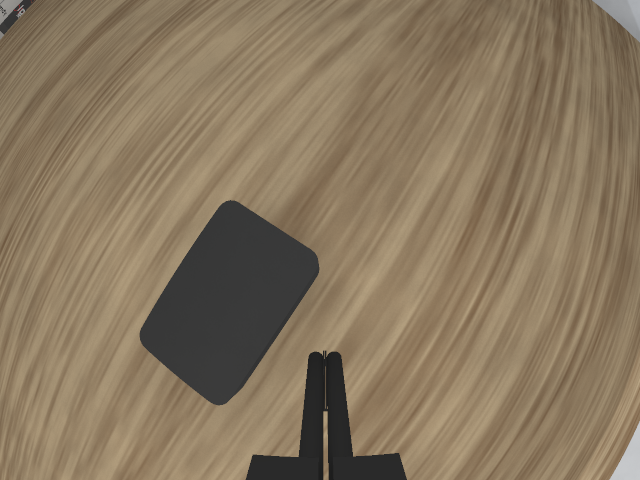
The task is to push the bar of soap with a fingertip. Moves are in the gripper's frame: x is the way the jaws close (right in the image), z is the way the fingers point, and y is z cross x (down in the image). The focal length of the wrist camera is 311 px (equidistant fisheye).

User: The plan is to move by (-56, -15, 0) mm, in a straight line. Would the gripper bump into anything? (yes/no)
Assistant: yes

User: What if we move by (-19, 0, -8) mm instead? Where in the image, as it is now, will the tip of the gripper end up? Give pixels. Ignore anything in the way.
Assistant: (284, 379)

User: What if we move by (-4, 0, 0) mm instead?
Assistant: (317, 370)

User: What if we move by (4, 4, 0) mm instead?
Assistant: (333, 377)

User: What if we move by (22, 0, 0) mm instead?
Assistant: (369, 368)
